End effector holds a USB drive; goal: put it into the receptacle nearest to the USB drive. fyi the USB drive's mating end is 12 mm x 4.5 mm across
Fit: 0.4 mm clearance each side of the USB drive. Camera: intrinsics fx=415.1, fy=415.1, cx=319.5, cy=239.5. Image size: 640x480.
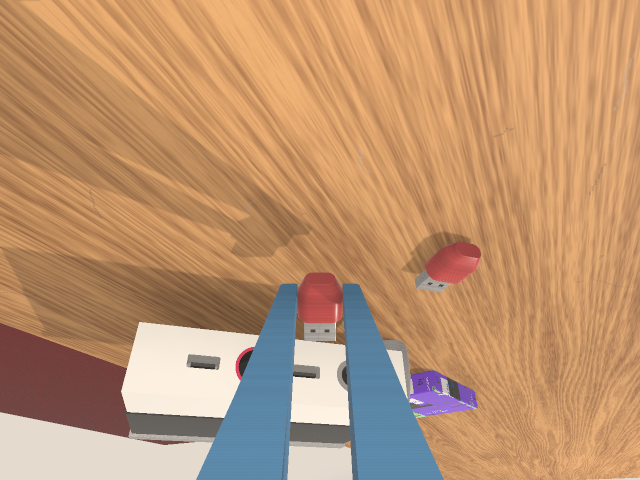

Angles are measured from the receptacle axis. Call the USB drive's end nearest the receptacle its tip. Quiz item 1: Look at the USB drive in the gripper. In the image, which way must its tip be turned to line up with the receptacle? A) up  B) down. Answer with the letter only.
A
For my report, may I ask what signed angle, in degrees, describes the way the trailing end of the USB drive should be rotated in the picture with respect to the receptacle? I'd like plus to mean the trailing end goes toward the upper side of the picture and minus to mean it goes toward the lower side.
-20°
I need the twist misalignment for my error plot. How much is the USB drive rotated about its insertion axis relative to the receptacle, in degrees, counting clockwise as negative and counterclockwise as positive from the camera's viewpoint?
-3°
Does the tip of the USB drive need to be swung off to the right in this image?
No.
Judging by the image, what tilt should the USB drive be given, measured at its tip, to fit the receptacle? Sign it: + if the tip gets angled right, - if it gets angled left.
-16°
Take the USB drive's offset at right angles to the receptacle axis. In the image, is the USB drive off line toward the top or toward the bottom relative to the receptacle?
Toward the top
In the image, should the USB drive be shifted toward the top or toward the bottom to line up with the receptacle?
Toward the bottom
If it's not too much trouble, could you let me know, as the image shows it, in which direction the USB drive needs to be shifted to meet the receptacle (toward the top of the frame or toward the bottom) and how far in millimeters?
Toward the bottom of the frame, 6 mm
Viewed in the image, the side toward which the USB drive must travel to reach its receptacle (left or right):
Right
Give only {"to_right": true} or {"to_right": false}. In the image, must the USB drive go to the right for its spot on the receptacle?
{"to_right": true}
